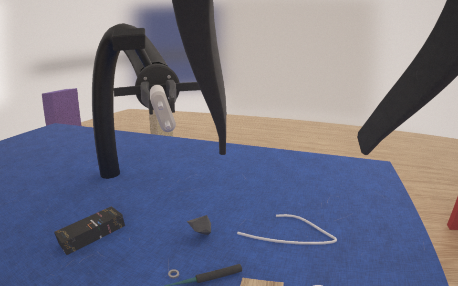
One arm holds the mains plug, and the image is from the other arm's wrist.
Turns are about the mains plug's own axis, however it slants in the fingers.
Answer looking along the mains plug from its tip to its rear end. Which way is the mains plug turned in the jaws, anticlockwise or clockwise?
anticlockwise
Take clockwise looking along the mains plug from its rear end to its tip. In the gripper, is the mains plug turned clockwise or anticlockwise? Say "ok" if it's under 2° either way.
clockwise
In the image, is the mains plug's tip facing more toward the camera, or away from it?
toward
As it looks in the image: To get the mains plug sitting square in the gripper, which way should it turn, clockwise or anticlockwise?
clockwise
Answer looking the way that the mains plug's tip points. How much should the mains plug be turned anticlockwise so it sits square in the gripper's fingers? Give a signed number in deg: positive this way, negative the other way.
16
